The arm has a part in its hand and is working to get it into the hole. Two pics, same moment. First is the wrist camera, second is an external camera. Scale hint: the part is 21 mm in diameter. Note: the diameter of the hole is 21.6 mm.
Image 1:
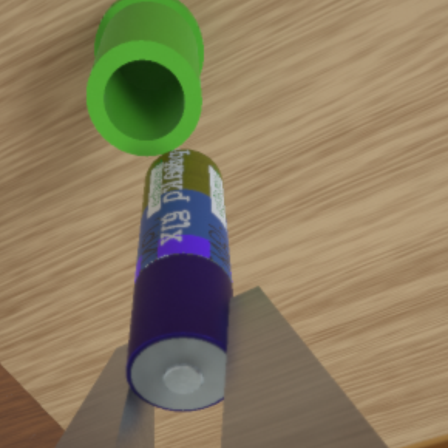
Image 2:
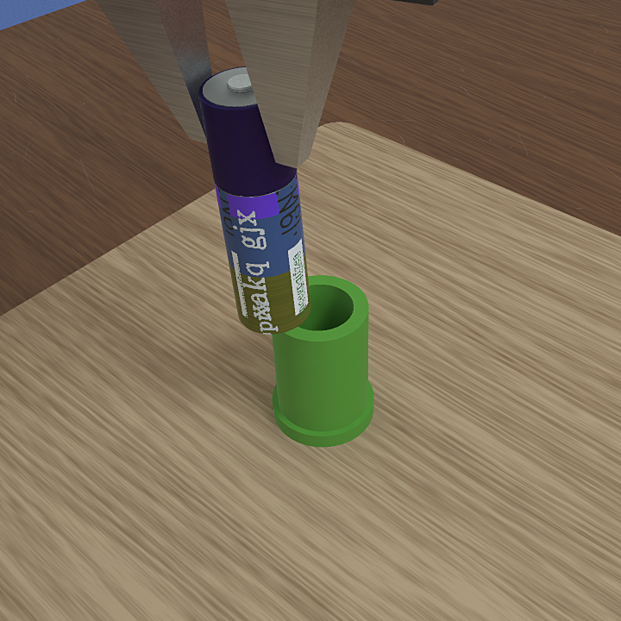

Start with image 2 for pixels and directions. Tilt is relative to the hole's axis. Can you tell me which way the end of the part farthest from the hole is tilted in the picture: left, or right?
Left

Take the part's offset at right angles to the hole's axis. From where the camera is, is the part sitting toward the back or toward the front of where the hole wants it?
front

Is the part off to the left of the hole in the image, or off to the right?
It's off to the left.
